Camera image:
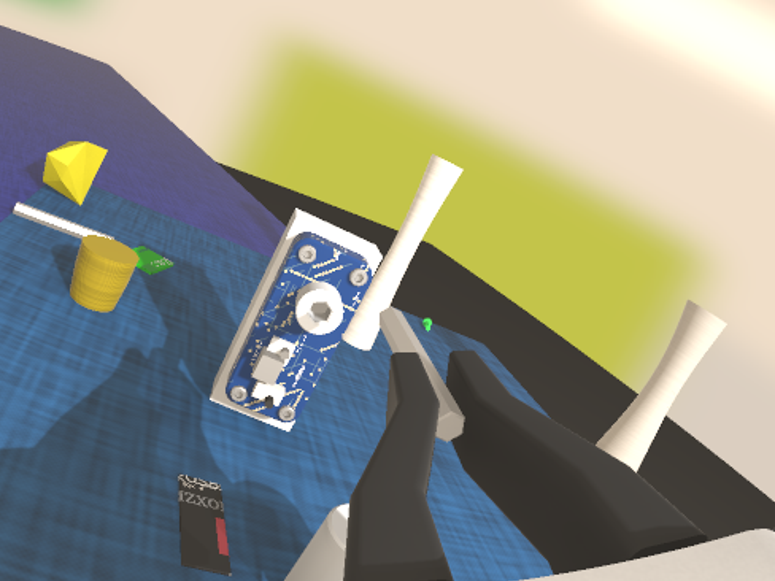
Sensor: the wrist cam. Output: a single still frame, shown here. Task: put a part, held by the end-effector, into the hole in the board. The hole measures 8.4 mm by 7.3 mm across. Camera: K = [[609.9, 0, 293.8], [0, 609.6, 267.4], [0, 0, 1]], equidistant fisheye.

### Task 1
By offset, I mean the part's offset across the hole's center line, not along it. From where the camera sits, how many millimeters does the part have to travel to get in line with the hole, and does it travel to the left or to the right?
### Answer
22 mm, to the left
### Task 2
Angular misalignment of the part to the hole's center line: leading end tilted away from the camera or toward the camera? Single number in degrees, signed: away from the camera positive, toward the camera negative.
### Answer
-2
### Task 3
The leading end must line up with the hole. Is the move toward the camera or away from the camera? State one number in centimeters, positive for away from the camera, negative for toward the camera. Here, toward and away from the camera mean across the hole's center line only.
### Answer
0.4
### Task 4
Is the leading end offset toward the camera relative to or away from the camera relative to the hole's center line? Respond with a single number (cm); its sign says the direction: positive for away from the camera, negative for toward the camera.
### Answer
-0.4
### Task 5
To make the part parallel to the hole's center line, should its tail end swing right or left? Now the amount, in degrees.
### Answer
left, 2 deg
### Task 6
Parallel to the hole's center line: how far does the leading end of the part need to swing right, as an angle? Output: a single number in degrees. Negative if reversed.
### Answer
2
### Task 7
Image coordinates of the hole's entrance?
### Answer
(319, 312)
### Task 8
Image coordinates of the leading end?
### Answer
(389, 317)
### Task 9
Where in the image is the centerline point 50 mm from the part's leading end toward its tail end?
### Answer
(433, 397)
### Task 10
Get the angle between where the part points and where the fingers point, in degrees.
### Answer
3 deg
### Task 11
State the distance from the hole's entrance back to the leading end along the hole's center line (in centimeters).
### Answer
3.0 cm
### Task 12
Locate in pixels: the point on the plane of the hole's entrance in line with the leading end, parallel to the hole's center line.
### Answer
(376, 286)
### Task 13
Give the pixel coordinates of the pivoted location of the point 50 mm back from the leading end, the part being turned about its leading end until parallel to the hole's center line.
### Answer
(423, 395)
